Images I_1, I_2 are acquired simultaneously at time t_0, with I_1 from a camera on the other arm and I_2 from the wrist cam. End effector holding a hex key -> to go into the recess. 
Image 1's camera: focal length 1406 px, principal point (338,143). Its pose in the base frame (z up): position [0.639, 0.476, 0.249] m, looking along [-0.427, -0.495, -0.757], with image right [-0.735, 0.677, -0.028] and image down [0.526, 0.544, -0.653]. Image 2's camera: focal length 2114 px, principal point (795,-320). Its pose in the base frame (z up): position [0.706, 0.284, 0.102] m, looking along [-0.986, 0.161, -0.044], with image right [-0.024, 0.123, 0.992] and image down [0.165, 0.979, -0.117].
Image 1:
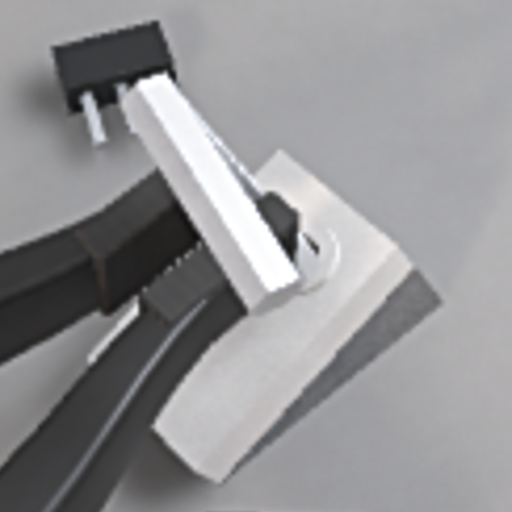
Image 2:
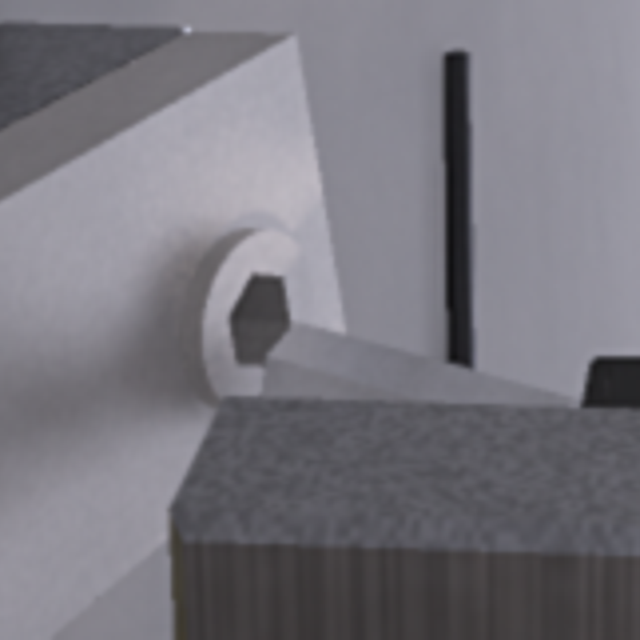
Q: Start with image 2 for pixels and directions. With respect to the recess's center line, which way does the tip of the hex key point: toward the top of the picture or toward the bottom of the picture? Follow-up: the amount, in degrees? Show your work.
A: Tip at (285,368)
10 mm back along its center line: (391,399)
If it were straight, that would be at (389,380)
The difference has a component of 18.9 px toward the bottom of the picture
At about 13.69 px/mm, that's 18.9 / 13.69 = 1.4 mm
Its rear end leans asin(1.4 / 10) = 8° that way, so its tip points toward the top of the picture
So: 8° up

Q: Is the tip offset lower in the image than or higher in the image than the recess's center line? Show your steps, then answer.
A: Tip at (285,368), recess at (260,320)
Gap along the axis ≈ 3.0 mm
Pushed straight in, it lands at (255,365)
Its miss has a component of 45.6 px toward the bottom of the picture
Scale that way ≈ 13.19 px/mm
Offset = 45.6 / 13.19 = 3.5 mm
So: lower

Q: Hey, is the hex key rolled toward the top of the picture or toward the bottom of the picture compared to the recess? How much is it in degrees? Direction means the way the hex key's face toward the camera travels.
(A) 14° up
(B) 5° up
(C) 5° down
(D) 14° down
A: A

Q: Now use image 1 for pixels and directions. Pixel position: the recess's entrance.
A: (298,254)

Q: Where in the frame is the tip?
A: (299,265)

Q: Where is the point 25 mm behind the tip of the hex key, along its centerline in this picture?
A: (266,229)

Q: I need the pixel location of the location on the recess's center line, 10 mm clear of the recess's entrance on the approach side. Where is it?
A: (279,235)

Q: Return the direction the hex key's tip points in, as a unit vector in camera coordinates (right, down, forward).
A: [0.19, 0.31, 0.93]

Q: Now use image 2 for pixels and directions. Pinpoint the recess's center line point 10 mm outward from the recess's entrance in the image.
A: (362,330)

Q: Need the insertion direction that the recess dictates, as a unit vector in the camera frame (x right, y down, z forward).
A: [-0.91, 0.05, 0.42]

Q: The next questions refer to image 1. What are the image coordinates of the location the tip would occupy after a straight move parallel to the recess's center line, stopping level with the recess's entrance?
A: (305,270)

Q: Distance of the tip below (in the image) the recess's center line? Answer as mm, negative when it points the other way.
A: 3.3

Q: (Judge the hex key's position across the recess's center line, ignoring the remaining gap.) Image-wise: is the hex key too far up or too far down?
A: Too far down
